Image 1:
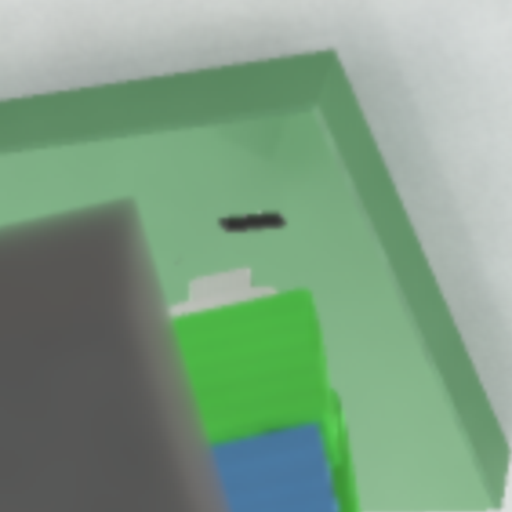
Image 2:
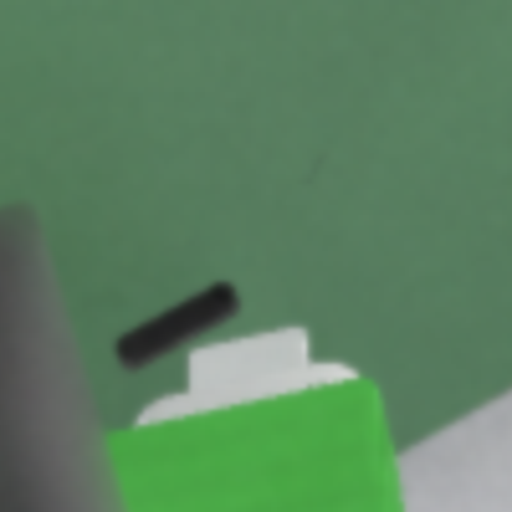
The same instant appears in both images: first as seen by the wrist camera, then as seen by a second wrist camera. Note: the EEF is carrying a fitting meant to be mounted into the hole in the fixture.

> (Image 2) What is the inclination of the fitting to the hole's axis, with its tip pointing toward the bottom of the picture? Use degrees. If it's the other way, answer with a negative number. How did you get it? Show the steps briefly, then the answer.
Tip at (246, 346)
10 mm back along its center line: (257, 469)
If it were straight, that would be at (320, 416)
The difference has a component of 50.5 px toward the bottom of the picture
At about 20.76 px/mm, that's 50.5 / 20.76 = 2.4 mm
Its tail end leans asin(2.4 / 10) = 14° that way, so its tip points toward the top of the picture
Answer: -14

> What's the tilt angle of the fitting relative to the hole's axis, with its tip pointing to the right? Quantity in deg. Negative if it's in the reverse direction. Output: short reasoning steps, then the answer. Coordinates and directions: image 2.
Tip at (246, 346)
10 mm back along its center line: (257, 469)
If it were straight, that would be at (320, 416)
The difference has a component of 58.1 px to the left
At about 20.65 px/mm, that's 58.1 / 20.65 = 2.8 mm
Its tail end leans asin(2.8 / 10) = 16° that way, so its tip points to the right
Answer: 16

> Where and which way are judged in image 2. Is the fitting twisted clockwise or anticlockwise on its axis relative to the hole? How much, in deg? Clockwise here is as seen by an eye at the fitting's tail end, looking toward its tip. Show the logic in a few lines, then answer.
Across its tip, its midline runs from (189, 359) to (304, 333)
Matched to the hole, that would run from (191, 365) to (302, 327)
So it's rolled about 7° clockwise
Answer: clockwise, 7°

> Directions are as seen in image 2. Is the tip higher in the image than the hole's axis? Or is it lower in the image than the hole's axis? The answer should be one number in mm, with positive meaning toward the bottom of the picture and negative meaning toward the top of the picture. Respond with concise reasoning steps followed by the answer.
Tip at (246, 346), hole at (177, 326)
Gap along the axis ≈ 6.7 mm
Pushed straight in, it lands at (201, 304)
Its miss has a component of 19.3 px toward the top of the picture
Scale that way ≈ 18.96 px/mm
Offset = 19.3 / 18.96 = 1.0 mm
Answer: -1.0

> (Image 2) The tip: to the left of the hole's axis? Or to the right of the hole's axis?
right

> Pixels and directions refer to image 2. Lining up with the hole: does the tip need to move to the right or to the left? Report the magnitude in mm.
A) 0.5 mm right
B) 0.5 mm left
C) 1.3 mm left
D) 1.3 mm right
C

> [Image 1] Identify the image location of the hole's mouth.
(252, 222)

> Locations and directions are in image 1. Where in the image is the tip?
(221, 277)

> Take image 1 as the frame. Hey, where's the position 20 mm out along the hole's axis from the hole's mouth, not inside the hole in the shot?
(196, 382)

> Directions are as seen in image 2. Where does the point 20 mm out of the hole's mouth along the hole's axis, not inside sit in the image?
(320, 466)

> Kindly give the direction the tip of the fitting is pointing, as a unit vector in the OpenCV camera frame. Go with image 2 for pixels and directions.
[-0.04, -0.41, 0.91]

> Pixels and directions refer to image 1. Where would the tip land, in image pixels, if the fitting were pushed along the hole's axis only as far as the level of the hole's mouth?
(239, 227)

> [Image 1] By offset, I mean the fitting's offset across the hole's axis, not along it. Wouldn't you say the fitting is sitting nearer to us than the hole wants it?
No
